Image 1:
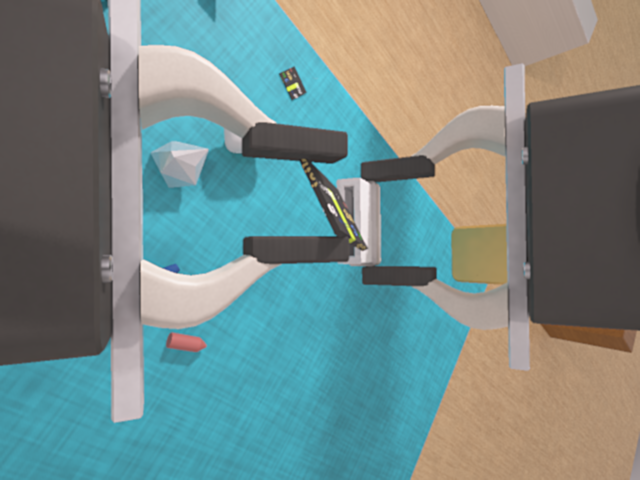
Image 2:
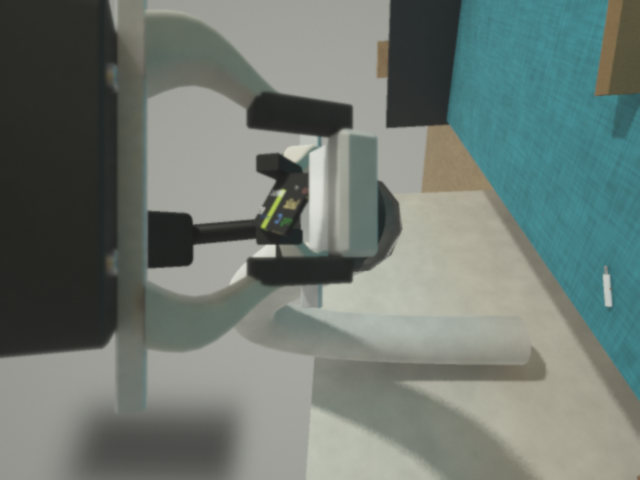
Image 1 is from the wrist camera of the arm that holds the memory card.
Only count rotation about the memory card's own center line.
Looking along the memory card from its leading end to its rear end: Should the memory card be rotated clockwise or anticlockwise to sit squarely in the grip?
Anticlockwise
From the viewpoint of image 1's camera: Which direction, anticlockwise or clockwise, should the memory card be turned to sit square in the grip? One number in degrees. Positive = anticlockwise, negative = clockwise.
-28
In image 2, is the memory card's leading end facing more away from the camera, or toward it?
Toward
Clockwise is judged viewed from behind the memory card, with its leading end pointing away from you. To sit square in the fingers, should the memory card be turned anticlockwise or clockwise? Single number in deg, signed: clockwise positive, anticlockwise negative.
28
